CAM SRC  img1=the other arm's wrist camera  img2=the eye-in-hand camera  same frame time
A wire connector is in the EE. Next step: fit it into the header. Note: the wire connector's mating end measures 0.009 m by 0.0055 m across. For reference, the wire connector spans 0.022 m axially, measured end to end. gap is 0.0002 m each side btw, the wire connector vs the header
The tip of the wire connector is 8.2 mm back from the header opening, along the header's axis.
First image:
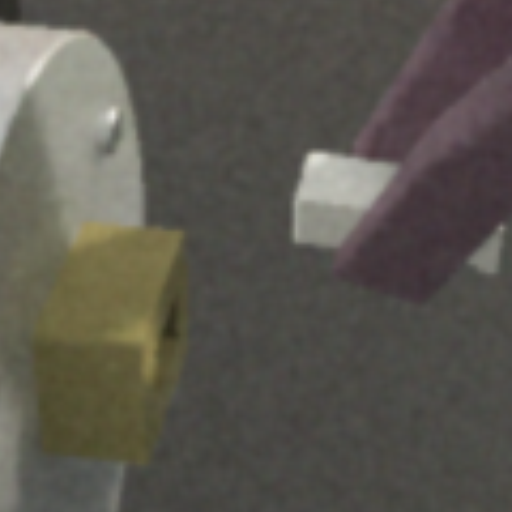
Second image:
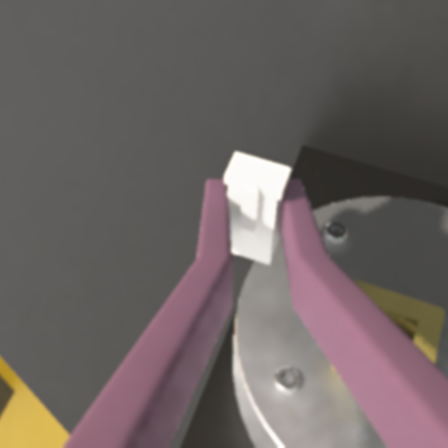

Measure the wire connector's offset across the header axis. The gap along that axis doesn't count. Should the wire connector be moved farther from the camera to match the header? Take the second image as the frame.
No
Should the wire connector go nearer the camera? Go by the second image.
Yes
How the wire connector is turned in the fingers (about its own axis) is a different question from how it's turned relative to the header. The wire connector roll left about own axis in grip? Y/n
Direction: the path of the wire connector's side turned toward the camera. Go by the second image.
Yes
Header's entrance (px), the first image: (166, 346)
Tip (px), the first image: (301, 196)
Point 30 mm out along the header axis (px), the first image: (488, 381)
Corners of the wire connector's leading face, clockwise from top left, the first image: (309, 152), (307, 194), (293, 241), (294, 199)
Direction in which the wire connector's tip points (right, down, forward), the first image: [-0.99, -0.12, 0.08]
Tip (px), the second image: (251, 247)
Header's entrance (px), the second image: (391, 325)
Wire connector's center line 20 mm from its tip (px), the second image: (257, 178)
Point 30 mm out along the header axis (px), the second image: (413, 225)
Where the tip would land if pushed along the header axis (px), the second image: (249, 272)
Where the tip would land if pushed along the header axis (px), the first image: (225, 189)
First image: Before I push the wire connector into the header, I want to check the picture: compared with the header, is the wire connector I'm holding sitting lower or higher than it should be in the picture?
higher
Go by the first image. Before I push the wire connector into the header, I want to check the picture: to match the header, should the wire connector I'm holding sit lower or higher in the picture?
lower
